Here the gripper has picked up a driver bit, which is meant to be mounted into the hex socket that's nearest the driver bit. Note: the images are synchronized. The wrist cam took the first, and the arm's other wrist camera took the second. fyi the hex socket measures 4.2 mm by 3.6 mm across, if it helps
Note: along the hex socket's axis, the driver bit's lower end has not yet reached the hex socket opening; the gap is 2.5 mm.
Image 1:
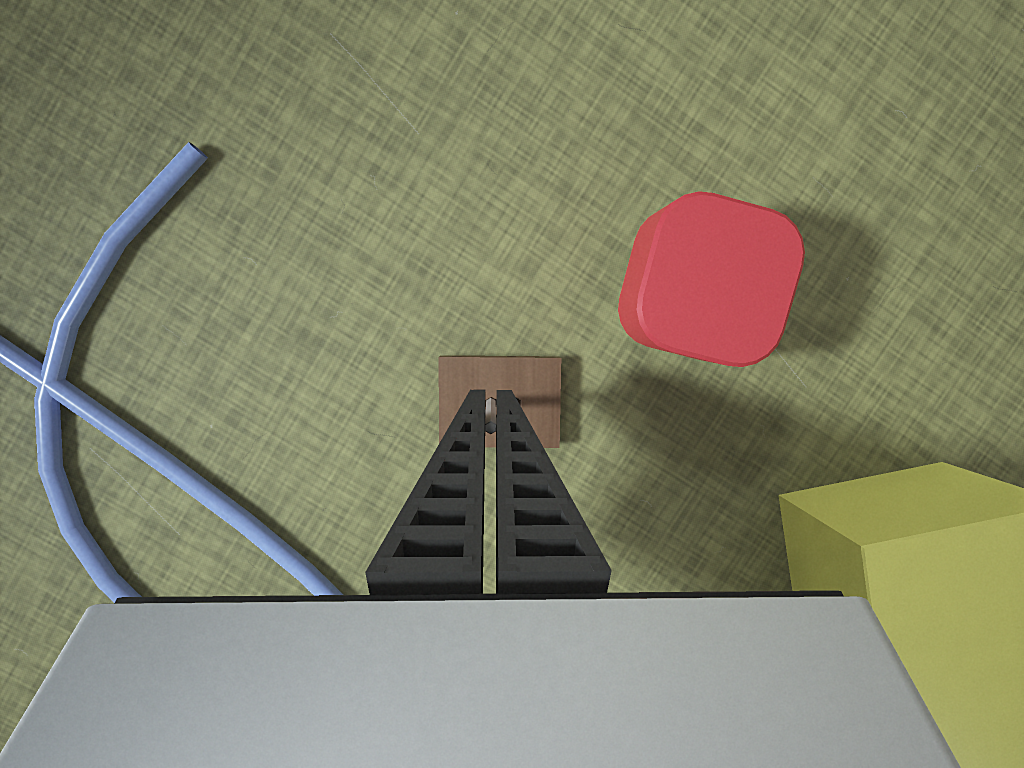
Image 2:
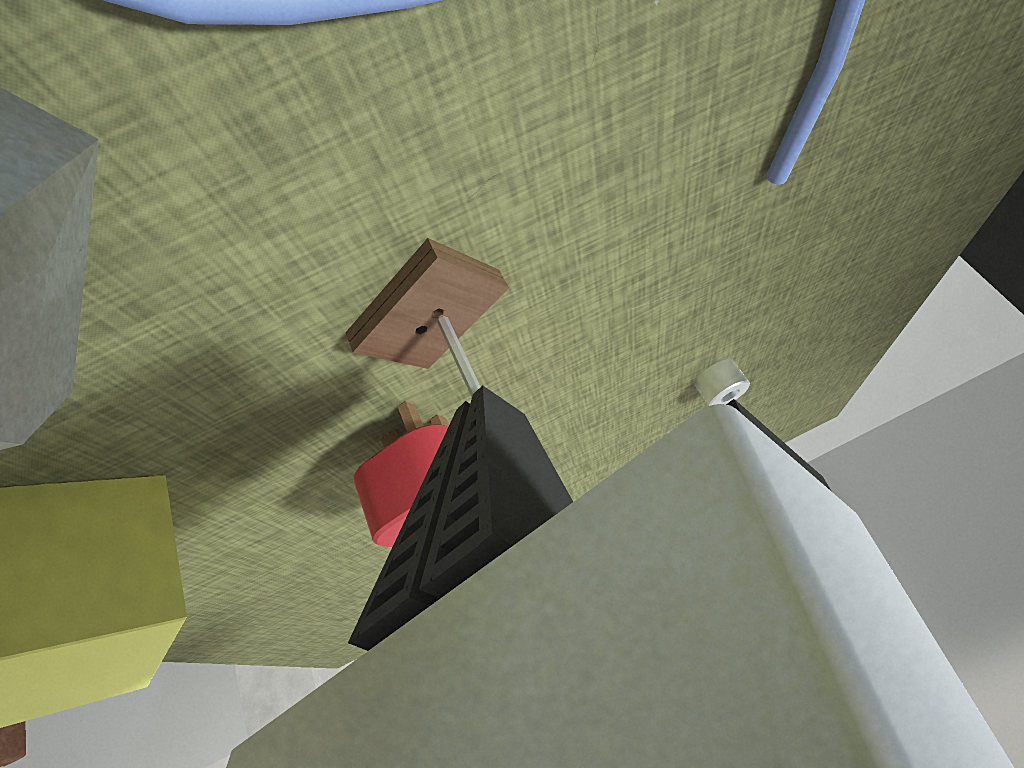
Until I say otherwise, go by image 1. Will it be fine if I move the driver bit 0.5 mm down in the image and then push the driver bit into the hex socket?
Yes. It's already straight, so go ahead.
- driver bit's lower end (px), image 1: [490, 402]
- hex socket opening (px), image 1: [491, 403]
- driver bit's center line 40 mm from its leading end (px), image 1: [490, 423]
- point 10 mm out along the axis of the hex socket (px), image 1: [491, 407]
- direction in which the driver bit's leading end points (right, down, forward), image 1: [-0.05, -0.10, 0.99]
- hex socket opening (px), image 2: [437, 313]
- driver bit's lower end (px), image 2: [442, 319]
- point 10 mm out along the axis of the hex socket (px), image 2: [449, 338]
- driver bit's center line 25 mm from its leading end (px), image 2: [472, 384]
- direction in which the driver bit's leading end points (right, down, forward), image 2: [-0.41, -0.78, 0.47]
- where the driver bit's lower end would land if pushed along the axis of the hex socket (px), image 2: [439, 313]
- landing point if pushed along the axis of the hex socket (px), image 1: [490, 401]

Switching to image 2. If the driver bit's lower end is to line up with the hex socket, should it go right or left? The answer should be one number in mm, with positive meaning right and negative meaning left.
-0.5

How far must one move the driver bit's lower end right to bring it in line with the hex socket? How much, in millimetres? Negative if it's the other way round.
-0.5
